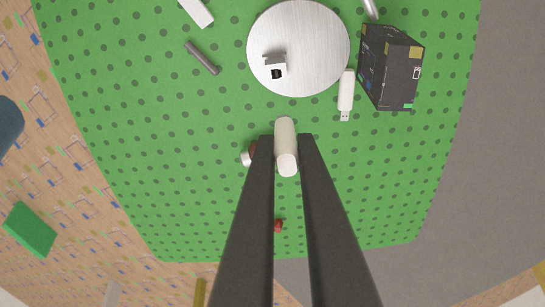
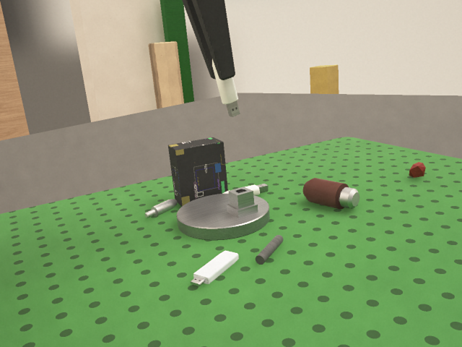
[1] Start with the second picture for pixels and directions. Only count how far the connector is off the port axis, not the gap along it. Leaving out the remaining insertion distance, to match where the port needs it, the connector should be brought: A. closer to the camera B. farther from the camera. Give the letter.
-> A
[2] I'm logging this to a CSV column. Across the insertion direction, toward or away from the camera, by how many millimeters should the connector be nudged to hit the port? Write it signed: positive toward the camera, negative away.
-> 2
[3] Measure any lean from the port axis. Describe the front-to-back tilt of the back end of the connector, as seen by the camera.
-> Leaning toward the camera
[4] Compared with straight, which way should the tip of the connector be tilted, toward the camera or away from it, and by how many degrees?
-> Toward the camera, 6°
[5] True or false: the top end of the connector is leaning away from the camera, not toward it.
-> False
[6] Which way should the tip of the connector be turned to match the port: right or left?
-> Left
